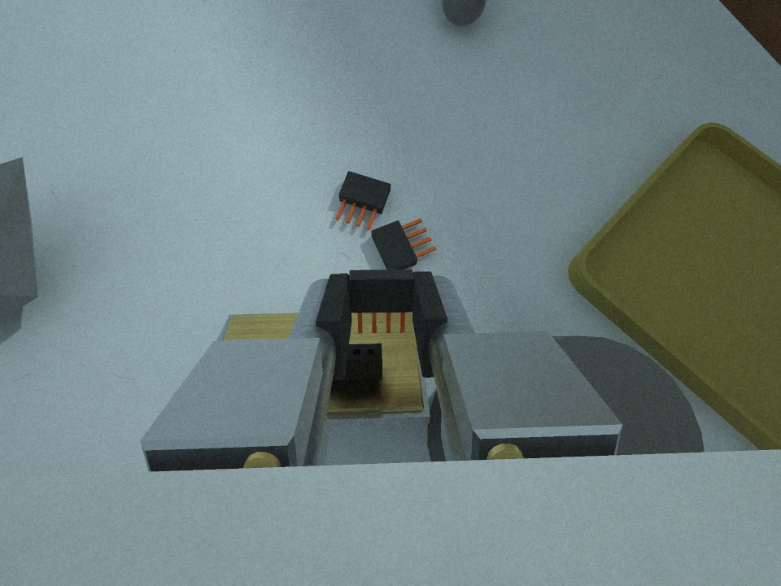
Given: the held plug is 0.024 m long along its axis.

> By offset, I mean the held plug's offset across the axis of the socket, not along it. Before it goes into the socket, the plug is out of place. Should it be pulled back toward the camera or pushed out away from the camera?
Pulled back

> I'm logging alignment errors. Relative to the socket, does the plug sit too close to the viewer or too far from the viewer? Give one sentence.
It sits too far from the viewer.

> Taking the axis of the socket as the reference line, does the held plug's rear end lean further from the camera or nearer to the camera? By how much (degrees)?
Further, 8.2°

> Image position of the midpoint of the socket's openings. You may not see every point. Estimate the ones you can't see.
(349, 351)

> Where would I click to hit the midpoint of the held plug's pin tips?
(381, 331)

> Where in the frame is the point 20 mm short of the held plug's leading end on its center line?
(381, 285)

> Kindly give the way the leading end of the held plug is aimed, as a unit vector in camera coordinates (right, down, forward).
[-0.01, 0.83, 0.55]

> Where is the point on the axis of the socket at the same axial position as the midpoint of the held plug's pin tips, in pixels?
(348, 340)

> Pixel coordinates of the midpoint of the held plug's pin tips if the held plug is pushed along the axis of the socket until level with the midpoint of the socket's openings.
(381, 343)

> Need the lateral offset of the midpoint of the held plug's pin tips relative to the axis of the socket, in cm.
1.23 cm
